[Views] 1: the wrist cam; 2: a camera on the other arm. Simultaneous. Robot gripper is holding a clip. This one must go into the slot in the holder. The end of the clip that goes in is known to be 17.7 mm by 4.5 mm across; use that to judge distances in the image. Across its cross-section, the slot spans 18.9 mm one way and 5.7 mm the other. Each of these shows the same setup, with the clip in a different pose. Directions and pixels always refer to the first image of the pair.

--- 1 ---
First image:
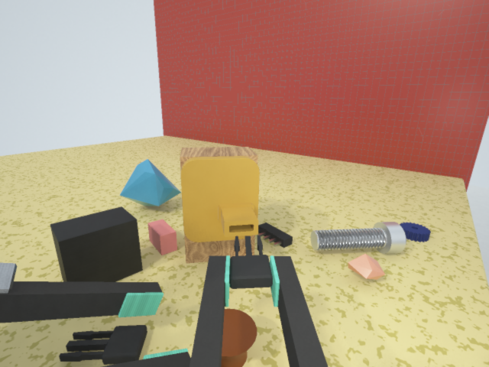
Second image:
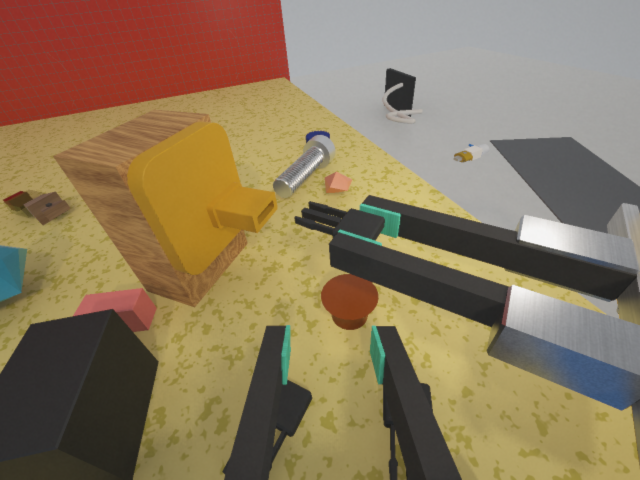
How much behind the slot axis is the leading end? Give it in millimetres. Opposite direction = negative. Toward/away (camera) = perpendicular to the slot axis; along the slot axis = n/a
-5
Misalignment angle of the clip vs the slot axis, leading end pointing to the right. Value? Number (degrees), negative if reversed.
8.5
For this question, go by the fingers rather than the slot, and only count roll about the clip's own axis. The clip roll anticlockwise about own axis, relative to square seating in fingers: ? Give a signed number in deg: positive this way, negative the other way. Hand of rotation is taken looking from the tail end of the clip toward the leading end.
3.3
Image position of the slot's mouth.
[241, 228]

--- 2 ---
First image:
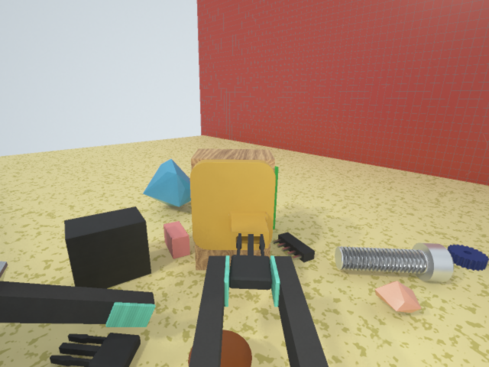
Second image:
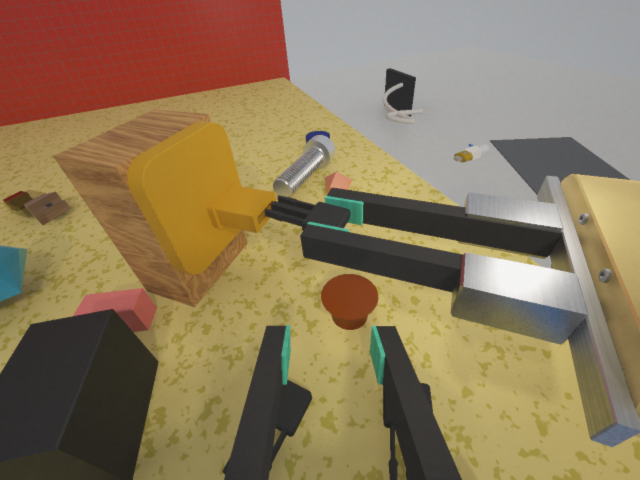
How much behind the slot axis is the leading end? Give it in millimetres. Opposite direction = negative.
-6
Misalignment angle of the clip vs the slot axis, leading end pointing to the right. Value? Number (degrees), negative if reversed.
3.4
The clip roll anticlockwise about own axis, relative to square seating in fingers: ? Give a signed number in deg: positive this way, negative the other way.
0.1
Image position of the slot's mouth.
[249, 240]

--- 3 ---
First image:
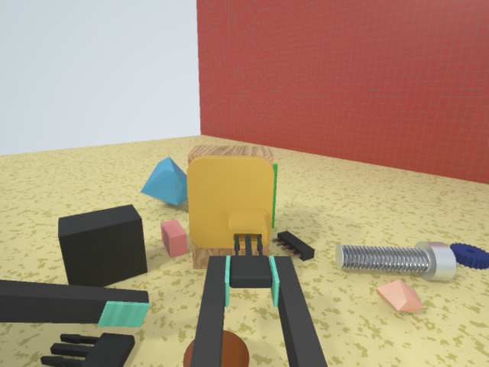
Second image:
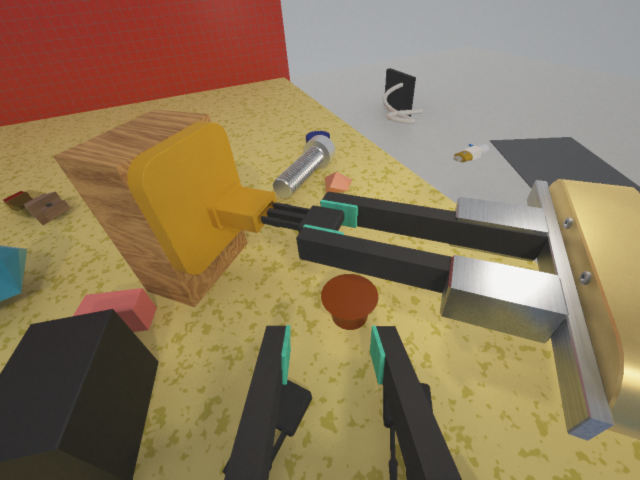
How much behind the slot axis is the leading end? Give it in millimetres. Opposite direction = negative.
0
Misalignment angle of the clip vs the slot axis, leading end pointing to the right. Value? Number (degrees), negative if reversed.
0.0
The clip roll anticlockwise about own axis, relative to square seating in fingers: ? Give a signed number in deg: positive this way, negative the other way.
0.0
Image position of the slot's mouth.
[247, 237]

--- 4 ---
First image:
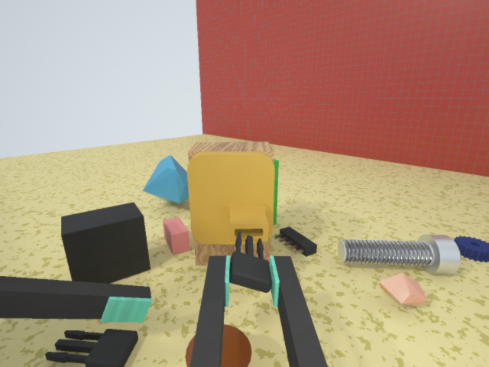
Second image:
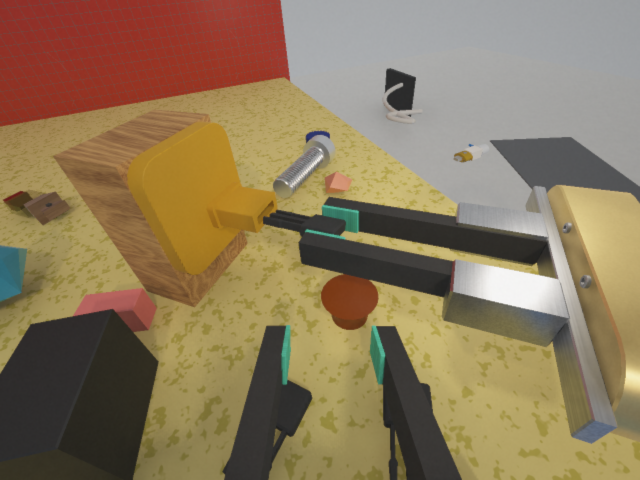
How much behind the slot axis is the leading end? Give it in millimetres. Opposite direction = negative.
3
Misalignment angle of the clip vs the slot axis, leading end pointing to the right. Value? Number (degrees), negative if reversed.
0.9
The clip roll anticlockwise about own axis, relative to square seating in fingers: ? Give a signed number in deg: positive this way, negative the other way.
-17.7
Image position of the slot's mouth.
[248, 232]

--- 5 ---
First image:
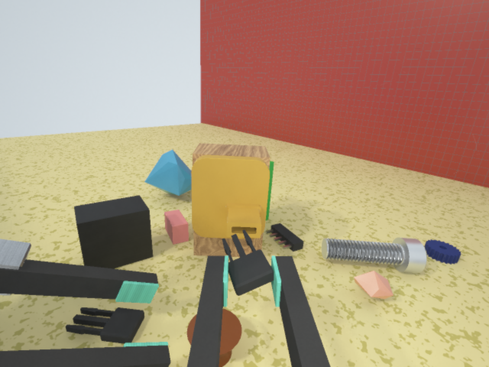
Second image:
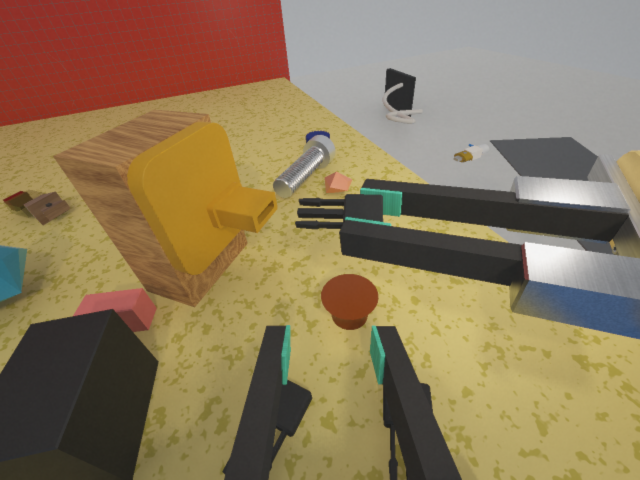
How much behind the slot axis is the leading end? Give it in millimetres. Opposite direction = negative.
-10
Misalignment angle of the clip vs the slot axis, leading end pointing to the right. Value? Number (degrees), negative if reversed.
-14.8
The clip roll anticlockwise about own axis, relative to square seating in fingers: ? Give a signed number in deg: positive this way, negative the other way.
17.3
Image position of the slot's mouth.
[243, 230]

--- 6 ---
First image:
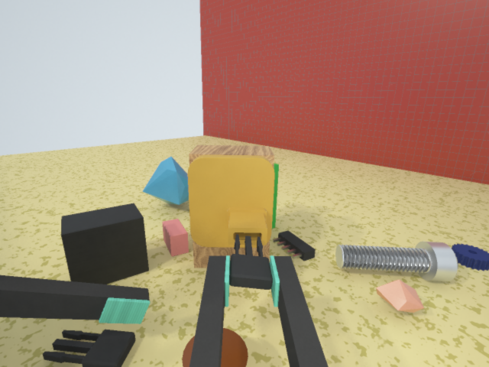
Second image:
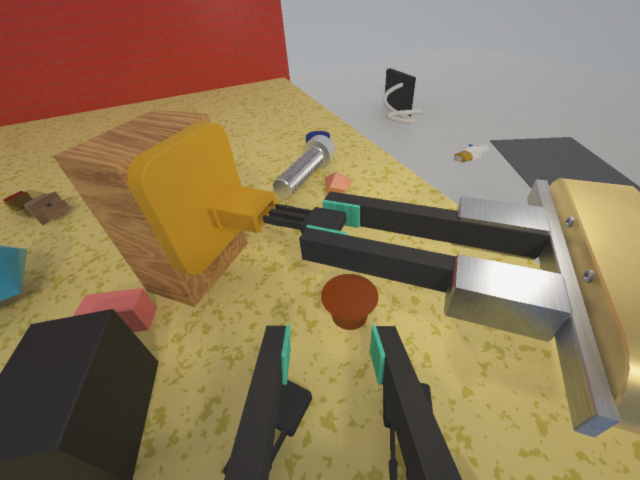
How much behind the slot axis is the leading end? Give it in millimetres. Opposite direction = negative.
0
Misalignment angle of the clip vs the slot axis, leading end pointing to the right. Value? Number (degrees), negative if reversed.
-0.7
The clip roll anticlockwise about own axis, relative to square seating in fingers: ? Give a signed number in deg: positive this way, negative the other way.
-6.7
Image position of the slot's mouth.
[247, 236]
